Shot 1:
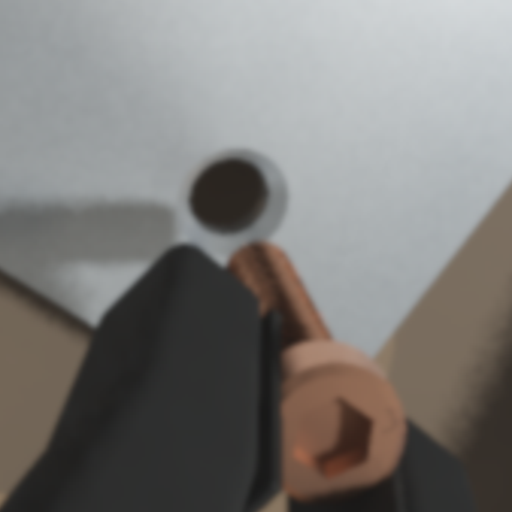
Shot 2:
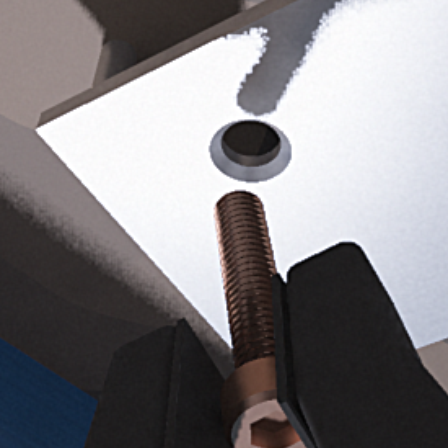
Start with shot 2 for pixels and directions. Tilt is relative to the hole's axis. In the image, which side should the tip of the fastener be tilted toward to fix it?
Right
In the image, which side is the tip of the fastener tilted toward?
Left
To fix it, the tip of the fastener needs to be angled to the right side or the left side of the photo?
It needs to be angled to the right side.
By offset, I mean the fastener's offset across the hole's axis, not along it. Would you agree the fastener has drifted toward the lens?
Yes
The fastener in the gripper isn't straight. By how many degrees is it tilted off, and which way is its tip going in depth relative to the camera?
5°, tip away from the camera
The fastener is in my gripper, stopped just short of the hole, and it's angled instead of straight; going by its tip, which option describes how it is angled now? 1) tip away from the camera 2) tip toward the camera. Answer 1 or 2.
1
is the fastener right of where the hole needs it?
no
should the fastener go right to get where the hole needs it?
yes
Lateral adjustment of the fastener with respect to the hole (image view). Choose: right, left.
Right
